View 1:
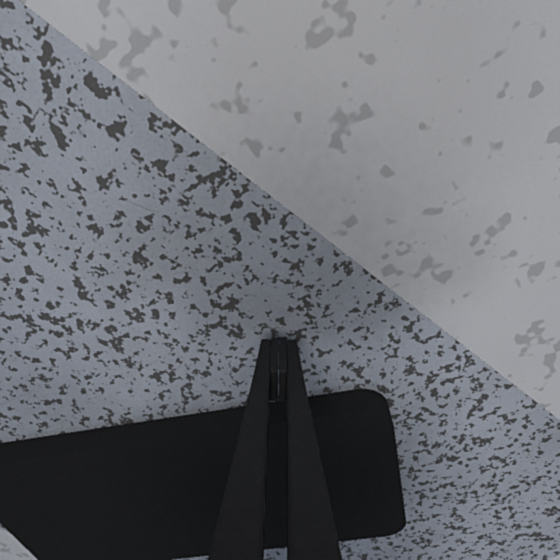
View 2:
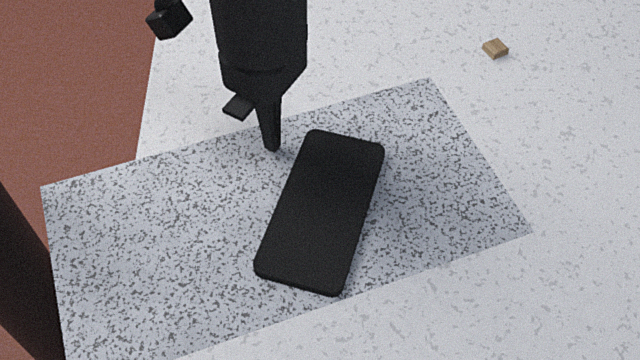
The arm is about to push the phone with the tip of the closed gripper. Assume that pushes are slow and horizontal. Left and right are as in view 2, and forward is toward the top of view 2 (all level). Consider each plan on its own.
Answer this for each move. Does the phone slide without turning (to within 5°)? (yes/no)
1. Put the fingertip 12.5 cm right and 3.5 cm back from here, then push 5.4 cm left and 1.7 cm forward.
no
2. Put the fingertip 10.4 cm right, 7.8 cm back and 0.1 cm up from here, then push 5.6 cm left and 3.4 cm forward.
no
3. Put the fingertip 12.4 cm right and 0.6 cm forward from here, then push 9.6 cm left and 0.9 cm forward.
no
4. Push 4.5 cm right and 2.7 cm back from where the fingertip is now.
no
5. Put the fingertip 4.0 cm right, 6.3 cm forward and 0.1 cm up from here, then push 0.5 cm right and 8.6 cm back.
yes
